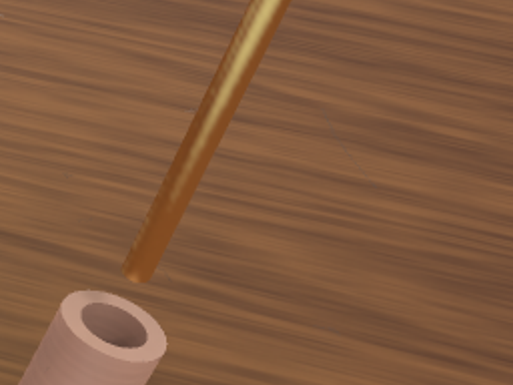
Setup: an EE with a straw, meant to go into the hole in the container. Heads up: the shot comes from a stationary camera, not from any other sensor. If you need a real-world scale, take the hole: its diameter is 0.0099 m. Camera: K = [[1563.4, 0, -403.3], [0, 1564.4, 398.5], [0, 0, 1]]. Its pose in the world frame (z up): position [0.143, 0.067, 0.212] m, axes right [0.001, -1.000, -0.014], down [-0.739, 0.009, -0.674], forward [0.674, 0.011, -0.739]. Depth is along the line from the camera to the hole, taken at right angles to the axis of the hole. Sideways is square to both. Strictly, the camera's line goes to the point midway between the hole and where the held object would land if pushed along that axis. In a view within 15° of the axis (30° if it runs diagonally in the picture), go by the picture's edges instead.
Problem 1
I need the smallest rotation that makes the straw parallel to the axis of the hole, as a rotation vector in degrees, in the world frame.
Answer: [7, 7, 1]
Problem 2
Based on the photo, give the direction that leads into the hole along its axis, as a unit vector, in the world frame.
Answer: [-0.10, 0.23, -0.97]
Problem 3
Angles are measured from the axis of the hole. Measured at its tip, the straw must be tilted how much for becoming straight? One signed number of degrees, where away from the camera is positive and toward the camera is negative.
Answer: -10°
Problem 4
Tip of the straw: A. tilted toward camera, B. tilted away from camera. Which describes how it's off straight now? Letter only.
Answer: B
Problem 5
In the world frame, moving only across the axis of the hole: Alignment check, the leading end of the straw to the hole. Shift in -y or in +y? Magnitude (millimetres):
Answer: +y, 0.2 mm
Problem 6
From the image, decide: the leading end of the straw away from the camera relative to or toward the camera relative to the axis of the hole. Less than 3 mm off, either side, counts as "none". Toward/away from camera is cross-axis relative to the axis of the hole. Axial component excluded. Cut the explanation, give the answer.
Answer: none
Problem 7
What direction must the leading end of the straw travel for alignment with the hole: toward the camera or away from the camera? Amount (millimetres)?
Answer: Toward, 1.9 mm
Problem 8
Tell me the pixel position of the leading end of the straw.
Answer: (136, 272)
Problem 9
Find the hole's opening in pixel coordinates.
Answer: (114, 325)
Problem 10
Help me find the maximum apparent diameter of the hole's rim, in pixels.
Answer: 72 px
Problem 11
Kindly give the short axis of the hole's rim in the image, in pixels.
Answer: 37 px
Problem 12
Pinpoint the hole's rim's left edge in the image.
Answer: (82, 309)
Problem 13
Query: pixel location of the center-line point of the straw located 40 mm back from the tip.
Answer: (253, 36)
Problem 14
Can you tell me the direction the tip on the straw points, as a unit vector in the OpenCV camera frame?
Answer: [-0.09, 0.65, 0.75]
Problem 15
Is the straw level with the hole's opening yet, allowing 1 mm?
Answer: No
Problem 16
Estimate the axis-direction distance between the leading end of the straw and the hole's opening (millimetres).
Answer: 8.1 mm
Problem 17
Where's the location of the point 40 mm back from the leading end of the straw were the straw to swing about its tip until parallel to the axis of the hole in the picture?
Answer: (279, 19)
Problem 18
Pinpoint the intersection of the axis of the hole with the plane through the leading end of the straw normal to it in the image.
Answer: (138, 281)
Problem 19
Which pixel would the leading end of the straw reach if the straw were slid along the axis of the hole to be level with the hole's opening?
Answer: (111, 316)
